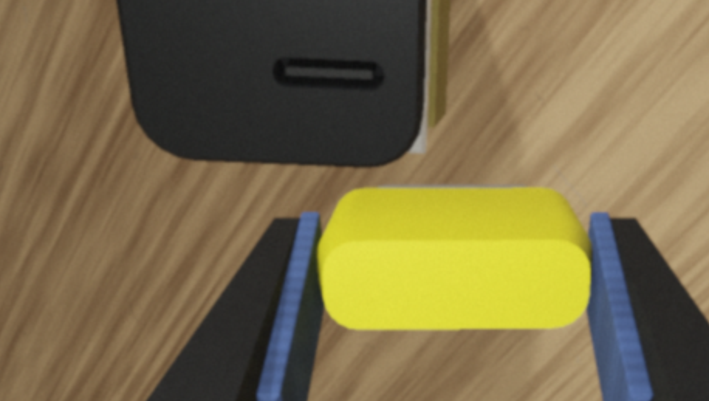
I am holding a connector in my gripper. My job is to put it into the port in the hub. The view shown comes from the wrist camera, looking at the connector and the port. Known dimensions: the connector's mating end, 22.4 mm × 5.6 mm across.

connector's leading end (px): (452,205)
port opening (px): (328,74)
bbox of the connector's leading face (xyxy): [366, 184, 537, 226]
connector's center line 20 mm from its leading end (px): (454,249)
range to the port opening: 18.5 cm
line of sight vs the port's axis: 18°
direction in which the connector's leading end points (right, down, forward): [-0.02, -0.34, 0.94]
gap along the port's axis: 73 mm
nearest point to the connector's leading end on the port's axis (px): (258,229)
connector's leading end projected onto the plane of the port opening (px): (453,57)

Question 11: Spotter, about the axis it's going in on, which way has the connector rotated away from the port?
Counterclockwise

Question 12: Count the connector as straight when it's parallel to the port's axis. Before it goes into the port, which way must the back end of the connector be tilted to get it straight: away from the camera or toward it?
The back end must be tilted 10° away from the camera.

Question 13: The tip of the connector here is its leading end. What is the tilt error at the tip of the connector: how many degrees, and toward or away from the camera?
10° away from the camera

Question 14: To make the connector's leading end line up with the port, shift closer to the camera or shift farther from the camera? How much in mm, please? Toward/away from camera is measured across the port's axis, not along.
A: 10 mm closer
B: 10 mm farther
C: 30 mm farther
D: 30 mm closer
B

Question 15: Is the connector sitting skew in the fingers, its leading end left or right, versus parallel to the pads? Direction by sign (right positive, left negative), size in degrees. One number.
-1

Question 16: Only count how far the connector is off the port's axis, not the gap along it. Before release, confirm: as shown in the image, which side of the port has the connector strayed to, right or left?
Right
